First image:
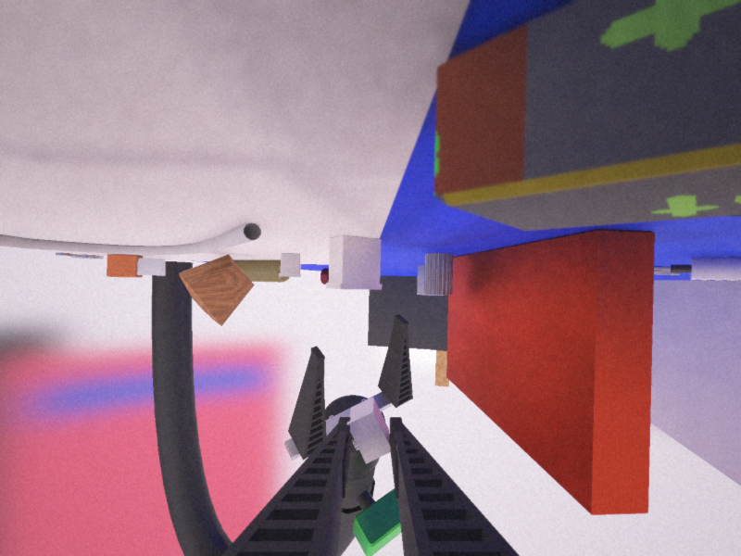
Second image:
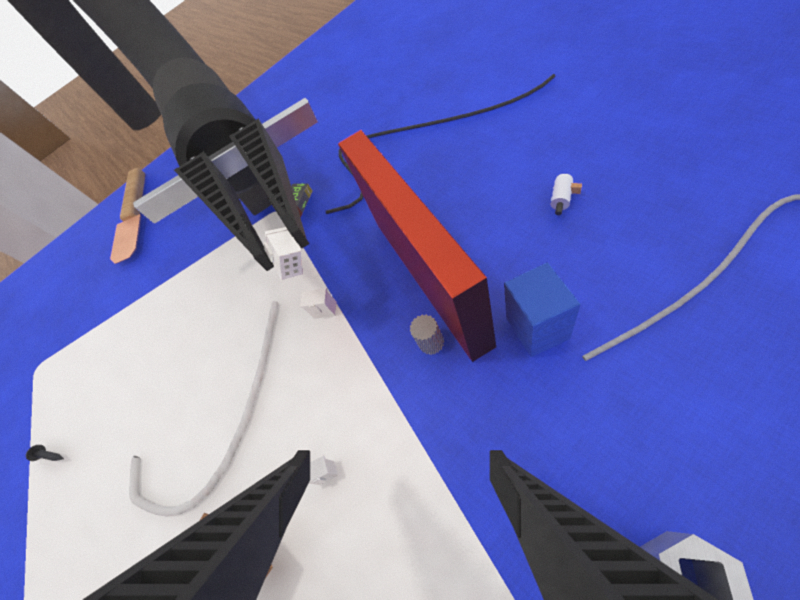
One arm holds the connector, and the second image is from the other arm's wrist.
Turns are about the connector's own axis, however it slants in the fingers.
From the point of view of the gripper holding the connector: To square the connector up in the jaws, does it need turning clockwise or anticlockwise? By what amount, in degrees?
Clockwise, 26 degrees
